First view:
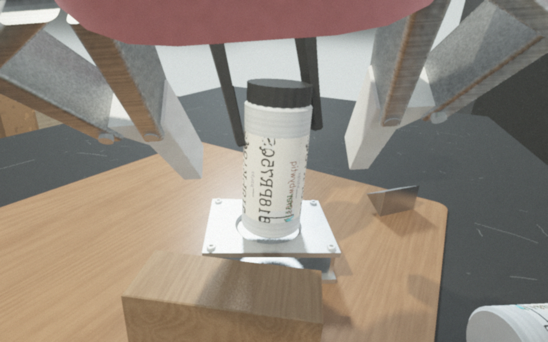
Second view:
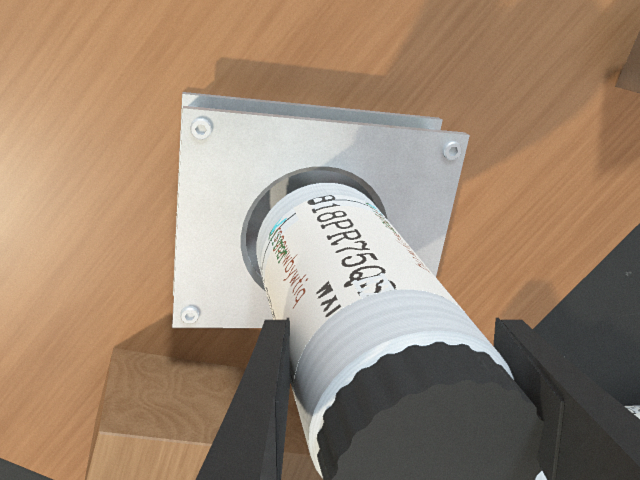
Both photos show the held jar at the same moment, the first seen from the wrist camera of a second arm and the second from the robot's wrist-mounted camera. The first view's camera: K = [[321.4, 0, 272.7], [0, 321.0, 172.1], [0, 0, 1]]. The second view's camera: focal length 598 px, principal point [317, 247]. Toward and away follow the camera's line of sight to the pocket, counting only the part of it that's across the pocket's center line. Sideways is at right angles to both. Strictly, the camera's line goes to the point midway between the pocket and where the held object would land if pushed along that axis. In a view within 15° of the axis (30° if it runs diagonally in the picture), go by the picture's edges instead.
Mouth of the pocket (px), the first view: [268, 224]
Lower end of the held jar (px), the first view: [270, 223]
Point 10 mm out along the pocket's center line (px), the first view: [269, 213]
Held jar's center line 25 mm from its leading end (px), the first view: [272, 194]
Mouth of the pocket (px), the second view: [316, 239]
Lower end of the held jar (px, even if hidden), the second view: [320, 243]
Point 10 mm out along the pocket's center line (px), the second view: [322, 251]
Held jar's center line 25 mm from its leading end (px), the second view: [338, 276]
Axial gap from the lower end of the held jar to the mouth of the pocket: 0.15 cm
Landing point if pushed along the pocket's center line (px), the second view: [320, 241]
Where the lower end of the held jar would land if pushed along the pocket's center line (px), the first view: [270, 224]
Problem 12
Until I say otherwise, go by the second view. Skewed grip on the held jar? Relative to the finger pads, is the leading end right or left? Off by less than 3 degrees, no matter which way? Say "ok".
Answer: Left
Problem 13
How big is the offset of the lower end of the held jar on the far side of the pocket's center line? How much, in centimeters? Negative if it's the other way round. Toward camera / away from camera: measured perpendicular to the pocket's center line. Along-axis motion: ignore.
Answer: 0.15
